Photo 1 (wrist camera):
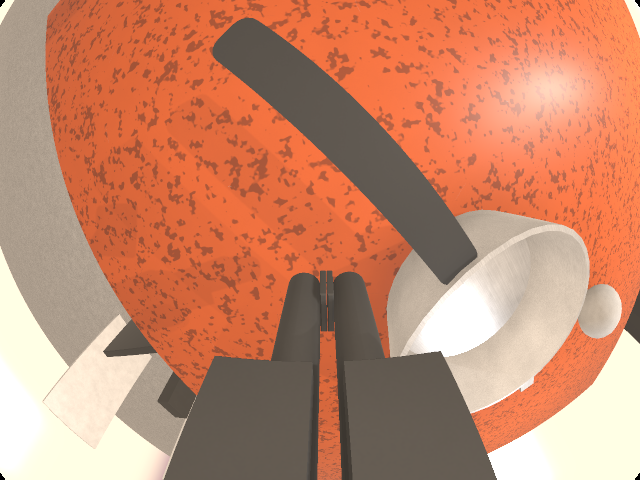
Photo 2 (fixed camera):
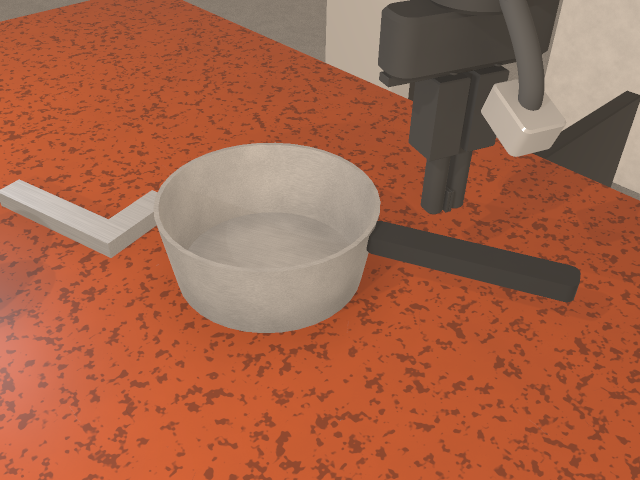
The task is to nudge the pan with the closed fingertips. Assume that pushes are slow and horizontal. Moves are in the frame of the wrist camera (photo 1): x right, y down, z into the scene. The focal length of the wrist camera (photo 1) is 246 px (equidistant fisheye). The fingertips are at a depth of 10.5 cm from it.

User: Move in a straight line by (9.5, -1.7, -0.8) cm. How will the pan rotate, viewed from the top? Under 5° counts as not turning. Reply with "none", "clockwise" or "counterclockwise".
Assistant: clockwise

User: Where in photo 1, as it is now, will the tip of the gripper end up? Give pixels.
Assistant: (514, 247)

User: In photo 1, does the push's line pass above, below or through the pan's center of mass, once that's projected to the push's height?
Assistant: Above it

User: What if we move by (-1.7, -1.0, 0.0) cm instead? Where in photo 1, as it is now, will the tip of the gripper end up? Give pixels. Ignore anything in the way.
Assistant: (285, 265)

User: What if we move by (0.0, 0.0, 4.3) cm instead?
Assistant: (324, 274)

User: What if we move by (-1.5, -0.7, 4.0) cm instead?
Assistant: (299, 262)
